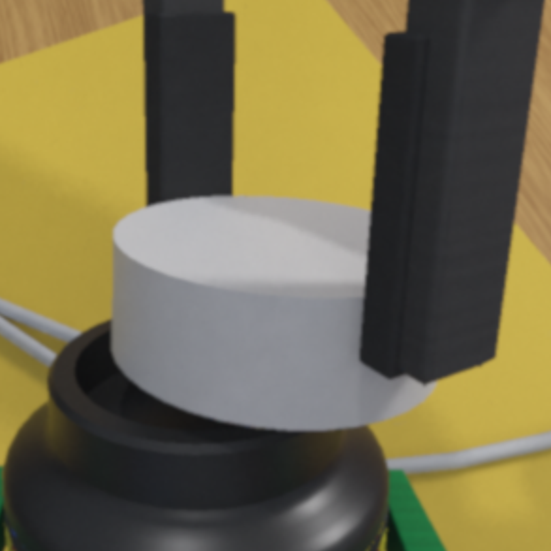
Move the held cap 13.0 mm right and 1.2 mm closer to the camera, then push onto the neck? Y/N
No. That move goes the wrong way. Swing the held cap's back end 2° left, pivoting on its leading end. Move the held cap 13.0 mm left and 1.2 mm closer to the camera. Then guide it straight on.
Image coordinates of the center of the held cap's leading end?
(271, 346)
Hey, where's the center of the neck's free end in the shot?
(195, 362)
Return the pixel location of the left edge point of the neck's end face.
(56, 358)
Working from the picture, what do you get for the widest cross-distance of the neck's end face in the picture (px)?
286
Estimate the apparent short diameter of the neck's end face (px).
137
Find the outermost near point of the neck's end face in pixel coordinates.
(186, 443)
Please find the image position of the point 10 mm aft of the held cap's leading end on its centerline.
(276, 291)
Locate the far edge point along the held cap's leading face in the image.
(266, 289)
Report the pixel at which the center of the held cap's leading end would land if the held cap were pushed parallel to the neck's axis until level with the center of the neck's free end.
(271, 362)
